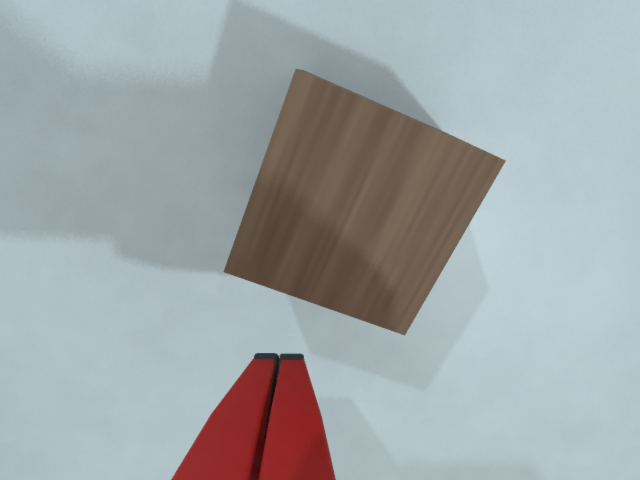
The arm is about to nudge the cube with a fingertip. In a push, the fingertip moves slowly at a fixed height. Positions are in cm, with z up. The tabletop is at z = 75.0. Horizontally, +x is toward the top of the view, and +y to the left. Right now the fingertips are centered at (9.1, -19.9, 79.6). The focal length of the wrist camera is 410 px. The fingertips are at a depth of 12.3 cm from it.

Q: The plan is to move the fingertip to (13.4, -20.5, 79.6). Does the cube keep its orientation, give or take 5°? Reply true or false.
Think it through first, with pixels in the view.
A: The push goes from (279, 371) to (297, 238).
In the view, it goes mostly up.
The center of mass is at (349, 190). Projected to the push's height, it's at (355, 212).
The push's line passes left of the center of mass.
Pushing up, left of the center of mass, turns it clockwise.
Answer: false

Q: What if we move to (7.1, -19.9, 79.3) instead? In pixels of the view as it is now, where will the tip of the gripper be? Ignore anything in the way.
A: (282, 415)

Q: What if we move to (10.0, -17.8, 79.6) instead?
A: (205, 348)

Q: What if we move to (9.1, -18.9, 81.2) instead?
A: (237, 413)
